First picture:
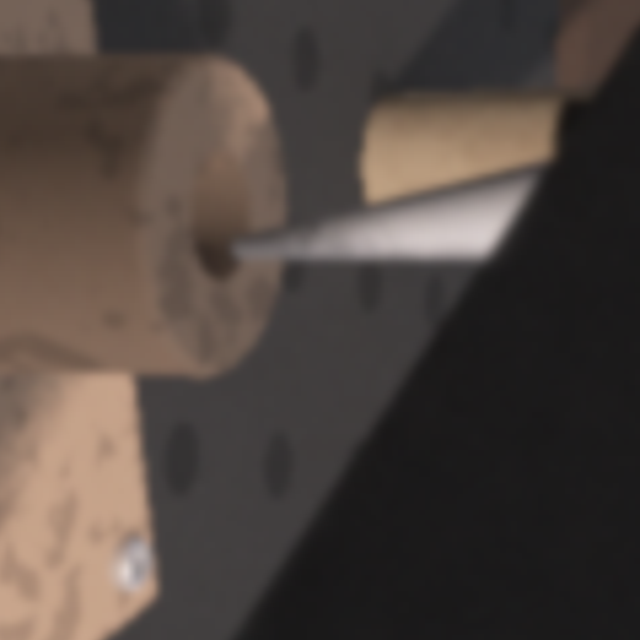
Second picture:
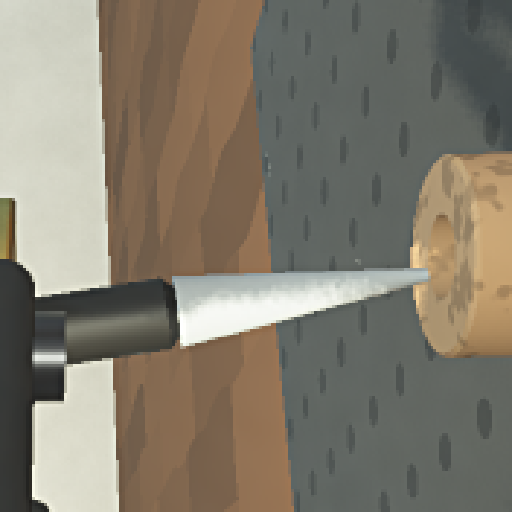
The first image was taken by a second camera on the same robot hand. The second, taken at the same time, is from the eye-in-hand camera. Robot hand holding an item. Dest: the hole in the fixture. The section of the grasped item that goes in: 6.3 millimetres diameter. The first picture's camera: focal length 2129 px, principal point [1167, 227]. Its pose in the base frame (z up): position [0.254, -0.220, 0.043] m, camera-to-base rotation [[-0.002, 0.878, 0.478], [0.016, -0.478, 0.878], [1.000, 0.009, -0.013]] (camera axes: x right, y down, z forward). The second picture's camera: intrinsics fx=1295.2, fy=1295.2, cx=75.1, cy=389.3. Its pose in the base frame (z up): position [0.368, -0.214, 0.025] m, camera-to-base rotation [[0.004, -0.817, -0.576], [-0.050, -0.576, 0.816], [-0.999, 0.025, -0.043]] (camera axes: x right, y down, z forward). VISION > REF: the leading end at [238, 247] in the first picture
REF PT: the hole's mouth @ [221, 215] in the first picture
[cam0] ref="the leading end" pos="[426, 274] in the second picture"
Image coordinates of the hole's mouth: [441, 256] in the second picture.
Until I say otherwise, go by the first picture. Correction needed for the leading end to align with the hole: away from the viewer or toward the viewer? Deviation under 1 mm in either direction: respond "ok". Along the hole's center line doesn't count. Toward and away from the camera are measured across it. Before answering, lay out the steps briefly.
The first picture: leading end at [238, 247], hole at [221, 215]
The second picture: leading end at [426, 274], hole at [441, 256]
Let g be the gap along the axis, d the offset away from the first picture's camera, and s the offset downward in the first picture
s ≈ 1.8 mm
In the first picture it looks 0.9 mm out along the axis: 0.91 g + 0.42 d = 0.9
In the second picture it looks 1.5 mm across the axis (down is positive): -0.85 d - 0.52 s = 1.5
Solving: g = 2.3 mm, d = -2.9 mm
So: Away
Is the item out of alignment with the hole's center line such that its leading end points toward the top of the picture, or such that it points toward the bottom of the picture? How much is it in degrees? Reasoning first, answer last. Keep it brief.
Leading end at [238, 247]
10 mm back along its center line: [411, 225]
If it were straight, that would be at [418, 249]
The difference has a component of 23.6 px toward the top of the picture
At about 18.25 px/mm, that's 23.6 / 18.25 = 1.3 mm
Its tail end leans asin(1.3 / 10) = 7° that way, so its leading end points toward the bottom of the picture
So: Down, 7°
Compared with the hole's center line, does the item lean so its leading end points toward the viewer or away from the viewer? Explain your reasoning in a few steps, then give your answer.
If it were straight, the item would be seen about 66° from end-on
It's seen about 62° from end-on
Its tail end leans 66 - 62 = 4° toward the viewer, so its leading end points away from the viewer
So: Away
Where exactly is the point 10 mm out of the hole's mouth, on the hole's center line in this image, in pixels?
[396, 216]
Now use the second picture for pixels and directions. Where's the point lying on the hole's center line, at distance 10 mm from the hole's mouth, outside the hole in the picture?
[330, 259]
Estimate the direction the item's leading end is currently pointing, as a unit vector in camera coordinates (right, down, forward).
[0.99, -0.15, -0.04]
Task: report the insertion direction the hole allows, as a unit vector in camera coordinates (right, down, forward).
[1.00, -0.03, 0.04]
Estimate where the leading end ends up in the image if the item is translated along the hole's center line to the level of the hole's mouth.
[452, 274]
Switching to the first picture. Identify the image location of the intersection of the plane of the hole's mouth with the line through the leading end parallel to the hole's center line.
[197, 247]
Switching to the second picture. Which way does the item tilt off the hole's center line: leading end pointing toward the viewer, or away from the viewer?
Toward
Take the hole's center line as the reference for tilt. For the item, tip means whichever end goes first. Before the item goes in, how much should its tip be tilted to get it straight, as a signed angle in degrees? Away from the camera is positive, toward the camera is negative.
+4°
